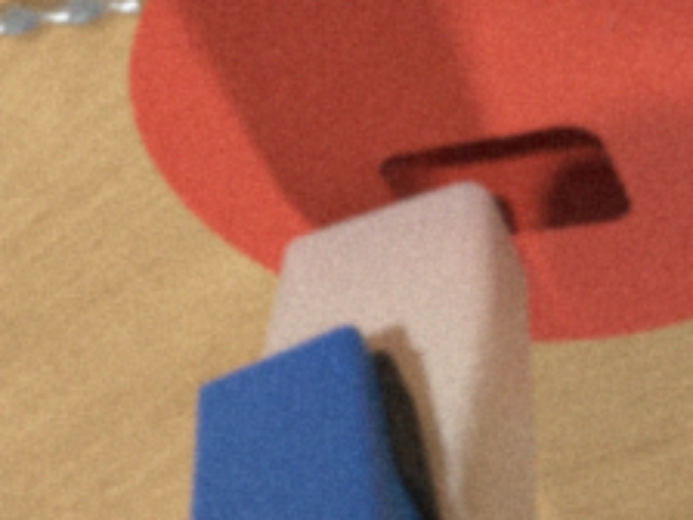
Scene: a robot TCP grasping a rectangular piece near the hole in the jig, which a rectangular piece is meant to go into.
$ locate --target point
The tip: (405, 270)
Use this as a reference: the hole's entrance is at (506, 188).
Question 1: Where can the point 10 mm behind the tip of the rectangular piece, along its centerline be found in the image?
(401, 319)
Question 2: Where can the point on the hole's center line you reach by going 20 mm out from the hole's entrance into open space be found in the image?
(488, 338)
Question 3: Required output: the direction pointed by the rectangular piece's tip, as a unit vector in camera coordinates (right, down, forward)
[0.18, -0.63, 0.76]
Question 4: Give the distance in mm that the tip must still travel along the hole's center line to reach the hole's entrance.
8.1 mm
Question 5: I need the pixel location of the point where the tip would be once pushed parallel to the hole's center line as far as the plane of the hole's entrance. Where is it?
(414, 213)
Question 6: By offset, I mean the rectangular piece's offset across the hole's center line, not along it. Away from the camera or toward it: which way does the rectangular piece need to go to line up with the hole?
toward
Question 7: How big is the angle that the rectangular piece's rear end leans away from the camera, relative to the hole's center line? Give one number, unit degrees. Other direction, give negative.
-24
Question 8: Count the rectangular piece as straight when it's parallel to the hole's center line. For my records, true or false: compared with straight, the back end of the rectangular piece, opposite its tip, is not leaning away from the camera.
True
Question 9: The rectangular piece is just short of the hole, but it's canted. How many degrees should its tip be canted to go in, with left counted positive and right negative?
-4°
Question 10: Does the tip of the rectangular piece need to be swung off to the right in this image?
Yes.
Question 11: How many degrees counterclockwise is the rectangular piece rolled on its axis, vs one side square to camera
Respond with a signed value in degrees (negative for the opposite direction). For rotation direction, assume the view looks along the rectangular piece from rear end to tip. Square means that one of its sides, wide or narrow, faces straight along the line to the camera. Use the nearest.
26
